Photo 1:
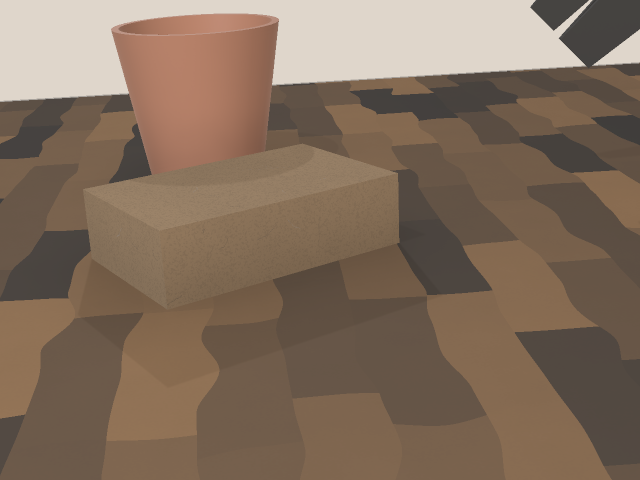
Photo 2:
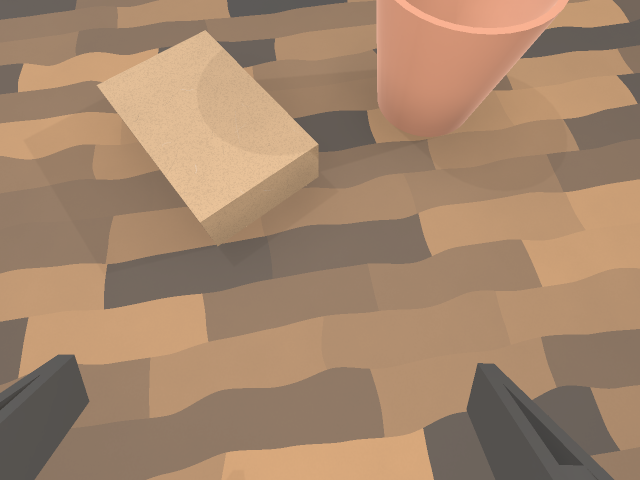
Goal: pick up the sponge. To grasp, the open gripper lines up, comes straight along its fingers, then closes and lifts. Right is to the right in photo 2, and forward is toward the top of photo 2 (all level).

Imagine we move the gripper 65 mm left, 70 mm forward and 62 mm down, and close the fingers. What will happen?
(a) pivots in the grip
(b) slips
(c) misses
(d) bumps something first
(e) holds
b

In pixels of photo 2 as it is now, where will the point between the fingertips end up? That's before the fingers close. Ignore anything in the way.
[162, 225]

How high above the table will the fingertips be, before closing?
12 mm

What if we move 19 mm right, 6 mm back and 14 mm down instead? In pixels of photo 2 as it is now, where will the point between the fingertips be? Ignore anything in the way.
[350, 408]

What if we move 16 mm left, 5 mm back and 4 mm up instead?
[202, 408]

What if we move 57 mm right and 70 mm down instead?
[426, 383]

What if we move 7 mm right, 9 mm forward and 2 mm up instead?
[306, 342]
